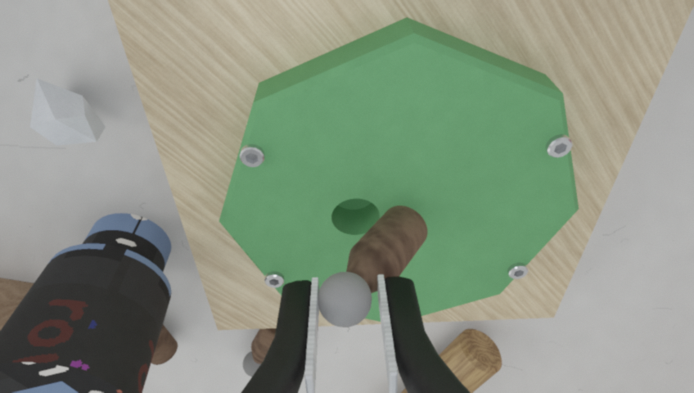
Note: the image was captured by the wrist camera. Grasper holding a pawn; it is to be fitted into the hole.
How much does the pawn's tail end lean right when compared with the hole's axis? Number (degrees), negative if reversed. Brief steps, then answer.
Leading end at x=405, y=226
30 mm back along its center line: x=358, y=282
If it were straight, that would be at x=421, y=306
The difference has a component of 58.8 px left
At about 3.96 px/mm, that's 58.8 / 3.96 = 14.8 mm
Its tail end leans asin(14.8 / 30) = 30° that way, so its leading end points right
Answer: -30
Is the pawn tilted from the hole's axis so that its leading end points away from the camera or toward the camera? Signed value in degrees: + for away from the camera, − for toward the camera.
15
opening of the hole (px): x=355, y=217
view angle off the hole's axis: 42 degrees
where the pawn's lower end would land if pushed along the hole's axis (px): x=403, y=215
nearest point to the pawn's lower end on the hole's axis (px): x=356, y=228
